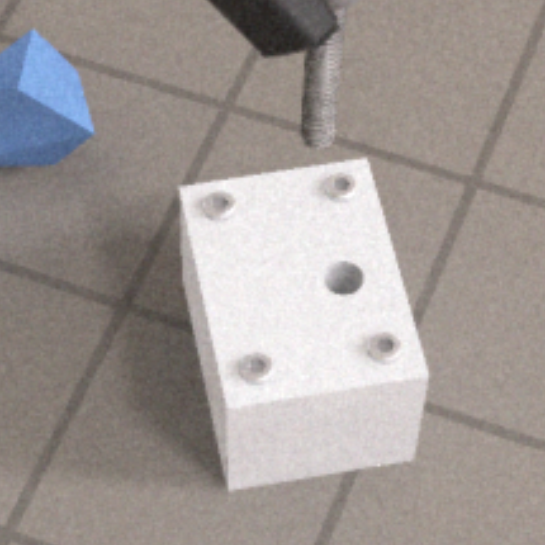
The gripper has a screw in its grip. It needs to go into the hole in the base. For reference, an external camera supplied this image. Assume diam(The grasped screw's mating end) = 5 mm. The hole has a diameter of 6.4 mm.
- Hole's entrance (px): (343,277)
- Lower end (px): (317,136)
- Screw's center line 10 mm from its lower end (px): (320,91)
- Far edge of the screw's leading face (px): (318,122)
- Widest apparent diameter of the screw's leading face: 34 px
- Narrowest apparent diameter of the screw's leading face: 28 px
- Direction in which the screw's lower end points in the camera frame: [0.01, 0.43, 0.90]
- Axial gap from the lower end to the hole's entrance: 0.0282 m
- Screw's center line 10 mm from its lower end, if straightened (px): (320,88)
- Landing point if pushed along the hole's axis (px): (309,255)

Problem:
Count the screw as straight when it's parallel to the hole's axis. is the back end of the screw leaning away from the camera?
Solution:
no

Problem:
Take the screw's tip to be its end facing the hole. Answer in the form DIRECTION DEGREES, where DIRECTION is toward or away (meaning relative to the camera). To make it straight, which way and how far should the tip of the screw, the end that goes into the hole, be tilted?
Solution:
toward 3

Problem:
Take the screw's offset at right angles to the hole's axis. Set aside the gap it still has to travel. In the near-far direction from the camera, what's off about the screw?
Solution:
It's too far from the camera.

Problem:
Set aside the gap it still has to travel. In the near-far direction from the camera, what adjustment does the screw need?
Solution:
Move it nearer the camera.

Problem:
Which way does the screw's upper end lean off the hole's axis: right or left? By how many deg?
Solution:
Right, 1 deg
